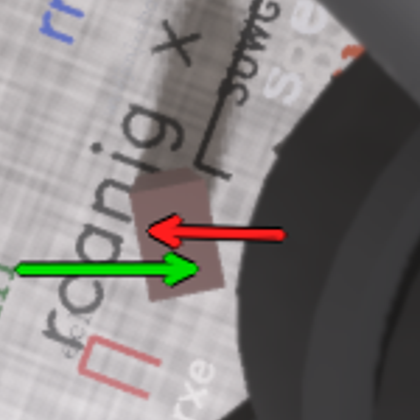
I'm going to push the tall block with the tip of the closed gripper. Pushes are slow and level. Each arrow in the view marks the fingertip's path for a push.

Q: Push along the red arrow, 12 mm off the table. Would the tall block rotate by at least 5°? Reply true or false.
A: true

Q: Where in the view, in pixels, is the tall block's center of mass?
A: (171, 221)

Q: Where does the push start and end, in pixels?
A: From (280, 235) to (153, 231)
